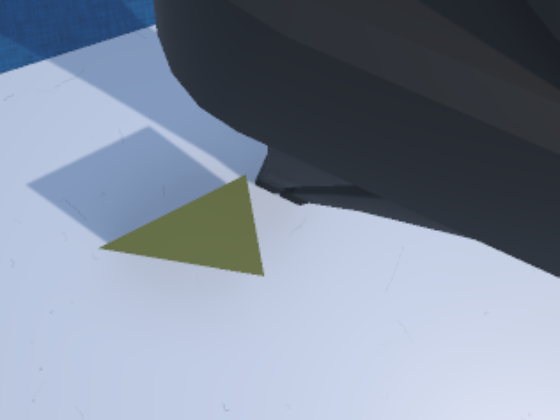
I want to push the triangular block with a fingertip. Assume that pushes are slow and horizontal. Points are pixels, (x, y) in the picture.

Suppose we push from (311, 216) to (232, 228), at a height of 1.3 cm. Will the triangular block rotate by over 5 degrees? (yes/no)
no
